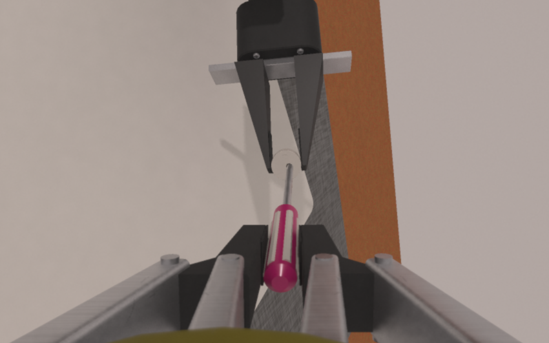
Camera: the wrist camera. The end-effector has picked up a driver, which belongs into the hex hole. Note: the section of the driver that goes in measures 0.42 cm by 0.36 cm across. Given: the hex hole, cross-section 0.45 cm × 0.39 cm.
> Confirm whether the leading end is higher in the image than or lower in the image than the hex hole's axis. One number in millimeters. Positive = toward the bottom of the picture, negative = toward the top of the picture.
-3.1
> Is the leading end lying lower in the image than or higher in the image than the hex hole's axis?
higher
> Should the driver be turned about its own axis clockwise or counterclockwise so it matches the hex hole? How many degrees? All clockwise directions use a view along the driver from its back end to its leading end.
Unclear from this view: probably between 22 degrees clockwise and 18 degrees counterclockwise. I'd look again from closer, or from another side.
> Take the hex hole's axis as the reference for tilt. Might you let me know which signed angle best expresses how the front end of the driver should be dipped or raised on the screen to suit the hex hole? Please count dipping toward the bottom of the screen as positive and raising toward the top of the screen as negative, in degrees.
+8°
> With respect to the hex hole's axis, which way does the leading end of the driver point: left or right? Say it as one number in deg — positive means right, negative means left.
1
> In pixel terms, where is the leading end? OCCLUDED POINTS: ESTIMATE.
(290, 166)
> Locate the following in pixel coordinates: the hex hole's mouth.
(289, 166)
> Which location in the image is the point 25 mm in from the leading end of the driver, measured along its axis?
(289, 179)
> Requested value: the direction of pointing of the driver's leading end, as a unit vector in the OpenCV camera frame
[0.00, -0.34, 0.94]
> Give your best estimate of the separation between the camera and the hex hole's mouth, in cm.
26.0 cm
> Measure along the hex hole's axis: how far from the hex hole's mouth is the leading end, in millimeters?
Can't tell exactly from nearly end-on: probably 8 to 35 mm. A look from the side would settle it.
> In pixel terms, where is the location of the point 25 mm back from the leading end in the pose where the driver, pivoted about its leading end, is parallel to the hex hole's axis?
(289, 173)
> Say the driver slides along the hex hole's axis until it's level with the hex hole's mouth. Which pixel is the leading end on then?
(290, 161)
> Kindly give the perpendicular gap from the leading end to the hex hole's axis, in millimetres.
3.2 mm
